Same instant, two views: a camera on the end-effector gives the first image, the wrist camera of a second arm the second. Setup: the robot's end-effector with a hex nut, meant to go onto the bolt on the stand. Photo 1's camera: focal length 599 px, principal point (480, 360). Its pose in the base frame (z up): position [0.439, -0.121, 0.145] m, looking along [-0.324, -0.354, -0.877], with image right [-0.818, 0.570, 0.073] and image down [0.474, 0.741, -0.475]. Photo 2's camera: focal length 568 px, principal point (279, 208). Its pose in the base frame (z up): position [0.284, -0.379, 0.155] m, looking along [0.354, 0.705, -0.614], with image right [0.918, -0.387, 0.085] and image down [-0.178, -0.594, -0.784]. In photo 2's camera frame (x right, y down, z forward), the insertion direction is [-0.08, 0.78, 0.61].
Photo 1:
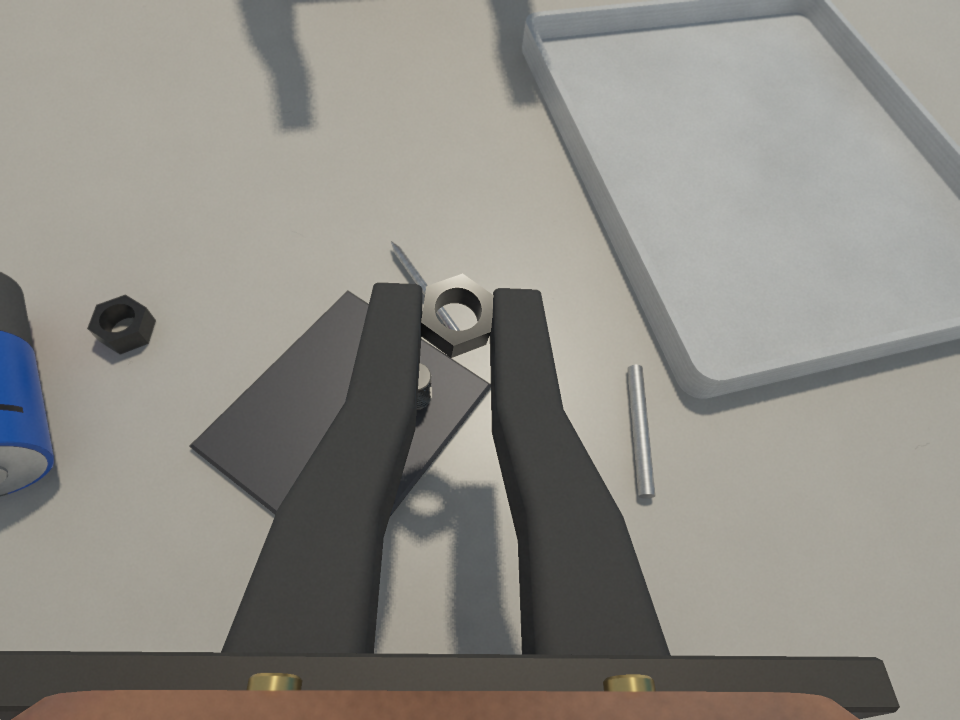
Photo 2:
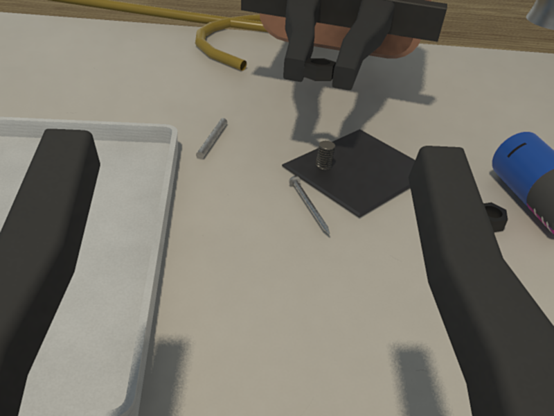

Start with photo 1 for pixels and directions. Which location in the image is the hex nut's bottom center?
(455, 323)

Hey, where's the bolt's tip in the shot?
(415, 375)

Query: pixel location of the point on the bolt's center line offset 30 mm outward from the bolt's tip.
(411, 307)

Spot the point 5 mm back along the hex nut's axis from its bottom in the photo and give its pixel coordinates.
(457, 312)

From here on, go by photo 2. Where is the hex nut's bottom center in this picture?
(318, 77)

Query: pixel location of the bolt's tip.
(327, 144)

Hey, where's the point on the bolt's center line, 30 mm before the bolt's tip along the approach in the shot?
(336, 86)

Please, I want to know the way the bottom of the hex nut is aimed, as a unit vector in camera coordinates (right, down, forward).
[-0.07, 0.87, 0.49]

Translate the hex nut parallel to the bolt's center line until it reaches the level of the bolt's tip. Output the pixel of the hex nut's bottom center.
(310, 137)

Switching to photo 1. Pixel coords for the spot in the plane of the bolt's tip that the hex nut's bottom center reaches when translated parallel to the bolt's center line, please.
(450, 392)

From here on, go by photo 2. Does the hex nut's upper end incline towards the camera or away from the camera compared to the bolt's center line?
Away

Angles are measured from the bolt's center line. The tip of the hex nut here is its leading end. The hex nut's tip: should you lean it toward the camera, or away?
away

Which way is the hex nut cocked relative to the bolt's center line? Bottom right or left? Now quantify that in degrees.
1.9° right

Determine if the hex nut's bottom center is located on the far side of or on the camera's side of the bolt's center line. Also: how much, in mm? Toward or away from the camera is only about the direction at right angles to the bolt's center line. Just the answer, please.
4.7 mm to the far side

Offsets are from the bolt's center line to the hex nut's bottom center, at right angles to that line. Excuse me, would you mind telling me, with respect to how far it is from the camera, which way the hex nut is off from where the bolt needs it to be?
Too far from the camera

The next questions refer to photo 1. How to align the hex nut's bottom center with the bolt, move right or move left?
Left

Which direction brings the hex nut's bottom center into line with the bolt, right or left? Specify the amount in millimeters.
8.6 mm left
